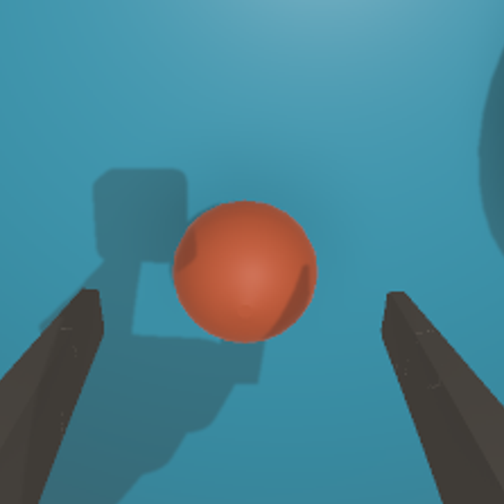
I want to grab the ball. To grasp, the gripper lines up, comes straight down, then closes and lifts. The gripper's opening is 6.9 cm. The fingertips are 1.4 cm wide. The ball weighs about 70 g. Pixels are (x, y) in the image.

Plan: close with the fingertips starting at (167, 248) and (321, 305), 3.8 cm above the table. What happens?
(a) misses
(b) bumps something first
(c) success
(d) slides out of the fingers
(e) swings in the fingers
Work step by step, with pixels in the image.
Way in: clear.
The fingers overlap it by 2.3 cm from their tips.
Width at the pads: 5.7 cm
Once gripped, the pads press on it about 10° from head-on.
Weight: about 70 g
Center of mass: (245, 271), 0.1 cm horizontally from the middle of where it's gripped
The pads can hold that.
Answer: c
